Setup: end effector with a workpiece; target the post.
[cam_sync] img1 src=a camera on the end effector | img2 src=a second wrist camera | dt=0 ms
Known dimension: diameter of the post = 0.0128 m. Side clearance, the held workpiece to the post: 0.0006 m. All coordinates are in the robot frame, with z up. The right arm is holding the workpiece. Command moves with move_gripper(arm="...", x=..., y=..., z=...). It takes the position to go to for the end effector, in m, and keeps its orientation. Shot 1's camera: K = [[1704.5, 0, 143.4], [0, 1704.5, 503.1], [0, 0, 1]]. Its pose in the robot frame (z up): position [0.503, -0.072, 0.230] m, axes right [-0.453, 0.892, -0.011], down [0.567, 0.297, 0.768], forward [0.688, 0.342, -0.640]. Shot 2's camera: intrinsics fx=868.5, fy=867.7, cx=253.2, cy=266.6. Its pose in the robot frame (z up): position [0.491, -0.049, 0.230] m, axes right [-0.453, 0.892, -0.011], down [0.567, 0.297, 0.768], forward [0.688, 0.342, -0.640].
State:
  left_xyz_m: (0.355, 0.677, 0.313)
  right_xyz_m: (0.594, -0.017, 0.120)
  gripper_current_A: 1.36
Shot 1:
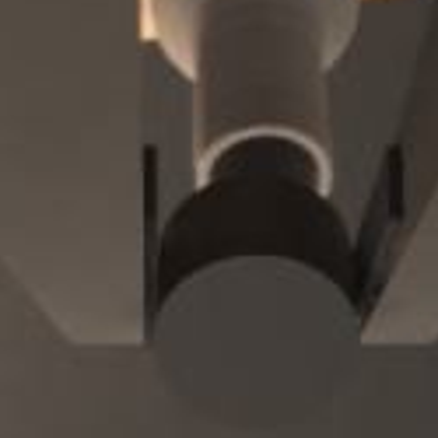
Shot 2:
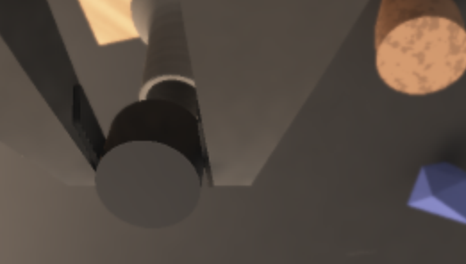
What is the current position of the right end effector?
(0.594, -0.017, 0.120)

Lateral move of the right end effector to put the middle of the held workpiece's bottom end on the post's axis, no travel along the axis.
move_gripper(arm="right", x=0.596, y=-0.014, z=0.120)
